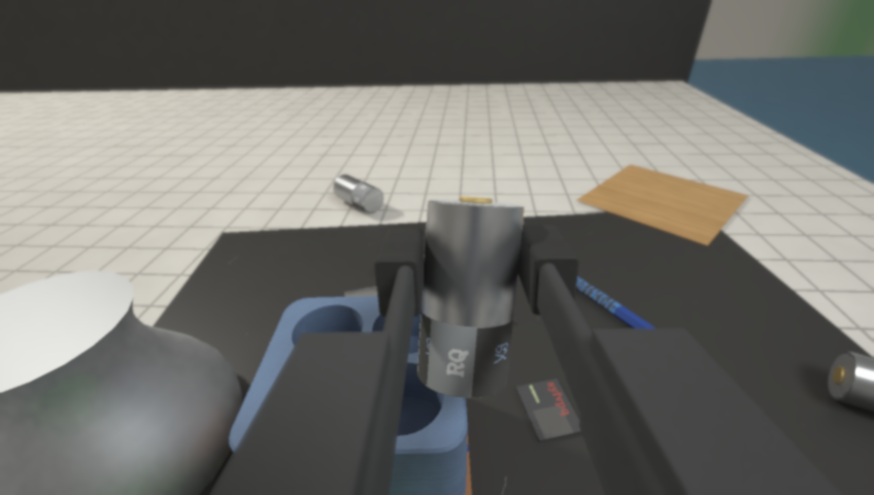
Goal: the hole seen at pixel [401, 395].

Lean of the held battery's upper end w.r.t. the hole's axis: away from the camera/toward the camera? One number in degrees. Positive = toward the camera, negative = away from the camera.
-25

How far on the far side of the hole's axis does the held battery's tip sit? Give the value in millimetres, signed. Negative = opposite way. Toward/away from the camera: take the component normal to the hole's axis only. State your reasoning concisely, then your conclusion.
Lower end at (461, 375), hole at (401, 395)
Gap along the axis ≈ 20.8 mm
Pushed straight in, it lands at (461, 417)
Its miss has a component of 26.9 px toward the camera
Scale that way ≈ 2.7 px/mm
Offset = 26.9 / 2.7 = 10.0 mm
Answer: -10.0

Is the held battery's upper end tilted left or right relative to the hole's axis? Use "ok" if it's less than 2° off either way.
right

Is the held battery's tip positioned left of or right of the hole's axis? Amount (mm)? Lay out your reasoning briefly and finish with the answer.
Lower end at (461, 375), hole at (401, 395)
Gap along the axis ≈ 20.8 mm
Pushed straight in, it lands at (461, 417)
Its miss has a component of 58.3 px right
Scale that way ≈ 3.05 px/mm
Offset = 58.3 / 3.05 = 19.1 mm
Answer: right, 19.1 mm

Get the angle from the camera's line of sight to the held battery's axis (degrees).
64°

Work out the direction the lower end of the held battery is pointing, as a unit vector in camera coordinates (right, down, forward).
[-0.06, 0.99, 0.16]
